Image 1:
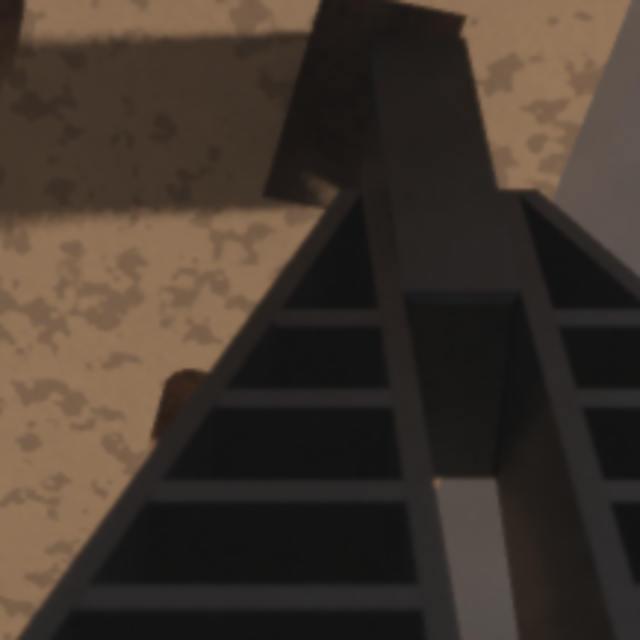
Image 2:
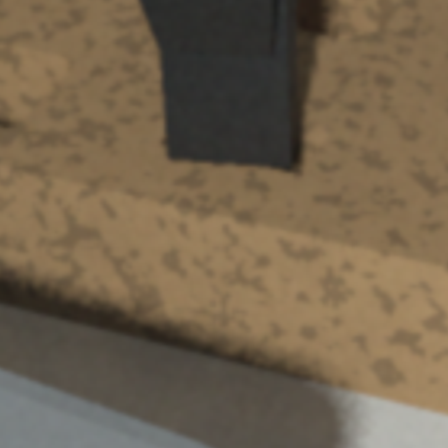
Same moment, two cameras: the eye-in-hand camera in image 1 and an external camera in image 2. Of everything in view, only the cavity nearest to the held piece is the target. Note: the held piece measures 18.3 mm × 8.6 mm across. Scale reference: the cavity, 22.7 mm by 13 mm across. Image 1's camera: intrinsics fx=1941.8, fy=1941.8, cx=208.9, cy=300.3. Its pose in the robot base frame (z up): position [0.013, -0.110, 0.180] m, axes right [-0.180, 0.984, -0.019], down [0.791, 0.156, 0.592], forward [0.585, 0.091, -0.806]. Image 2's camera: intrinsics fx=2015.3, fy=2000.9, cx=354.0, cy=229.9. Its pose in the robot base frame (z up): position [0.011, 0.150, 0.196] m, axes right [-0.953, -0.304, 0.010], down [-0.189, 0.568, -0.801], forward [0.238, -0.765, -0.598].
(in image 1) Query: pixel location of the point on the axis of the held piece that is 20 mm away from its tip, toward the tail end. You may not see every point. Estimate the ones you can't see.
(429, 248)
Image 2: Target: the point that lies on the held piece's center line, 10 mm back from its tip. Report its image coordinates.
(231, 94)
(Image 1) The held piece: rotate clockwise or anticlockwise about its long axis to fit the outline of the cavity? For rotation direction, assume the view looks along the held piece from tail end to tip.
clockwise
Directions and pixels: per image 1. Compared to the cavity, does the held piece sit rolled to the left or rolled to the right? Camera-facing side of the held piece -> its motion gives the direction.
left
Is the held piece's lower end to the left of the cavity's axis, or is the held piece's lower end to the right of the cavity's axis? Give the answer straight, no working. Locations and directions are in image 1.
right
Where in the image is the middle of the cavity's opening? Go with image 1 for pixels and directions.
(361, 109)
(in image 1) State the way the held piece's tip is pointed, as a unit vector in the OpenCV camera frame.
[0.00, -0.60, 0.80]
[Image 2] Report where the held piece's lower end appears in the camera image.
(233, 150)
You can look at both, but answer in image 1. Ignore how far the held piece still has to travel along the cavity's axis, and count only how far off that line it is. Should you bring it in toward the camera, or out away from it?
In toward the camera
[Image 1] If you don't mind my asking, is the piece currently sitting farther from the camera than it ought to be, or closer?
farther
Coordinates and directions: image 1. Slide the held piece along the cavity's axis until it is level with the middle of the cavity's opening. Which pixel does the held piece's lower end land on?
(409, 119)
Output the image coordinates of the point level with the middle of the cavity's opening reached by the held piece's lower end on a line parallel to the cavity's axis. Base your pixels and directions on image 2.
(234, 152)
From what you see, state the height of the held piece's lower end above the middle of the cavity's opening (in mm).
0.3
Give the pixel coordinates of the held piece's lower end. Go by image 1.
(409, 121)
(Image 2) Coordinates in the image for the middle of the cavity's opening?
(246, 136)
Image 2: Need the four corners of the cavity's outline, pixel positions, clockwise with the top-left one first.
(194, 99), (332, 129), (301, 175), (158, 144)
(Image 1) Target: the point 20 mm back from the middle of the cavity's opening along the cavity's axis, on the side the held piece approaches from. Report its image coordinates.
(372, 233)
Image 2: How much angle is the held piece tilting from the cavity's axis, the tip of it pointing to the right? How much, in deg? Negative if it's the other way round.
0.8
